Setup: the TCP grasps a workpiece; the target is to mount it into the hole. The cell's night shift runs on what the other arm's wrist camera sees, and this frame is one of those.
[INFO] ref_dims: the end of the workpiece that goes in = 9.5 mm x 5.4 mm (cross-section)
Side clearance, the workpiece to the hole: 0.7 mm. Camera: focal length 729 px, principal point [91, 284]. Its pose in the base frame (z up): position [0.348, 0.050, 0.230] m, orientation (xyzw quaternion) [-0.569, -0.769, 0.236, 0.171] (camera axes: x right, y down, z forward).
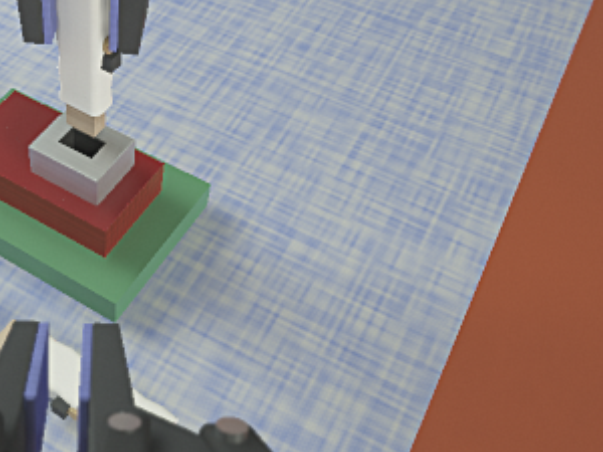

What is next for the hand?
Shift the workpiece 1 mm to the left and 4 mm nearer to the camera. Then guide it straight in.
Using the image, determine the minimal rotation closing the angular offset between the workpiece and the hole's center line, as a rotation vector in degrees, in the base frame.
[0, 0, 0]
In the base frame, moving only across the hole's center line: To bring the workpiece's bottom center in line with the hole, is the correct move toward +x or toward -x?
+x
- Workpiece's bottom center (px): [86, 125]
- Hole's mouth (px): [82, 142]
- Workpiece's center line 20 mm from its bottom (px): [85, 67]
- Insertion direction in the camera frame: [0.01, 0.56, 0.83]
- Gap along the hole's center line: 2 mm
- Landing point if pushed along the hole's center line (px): [86, 131]
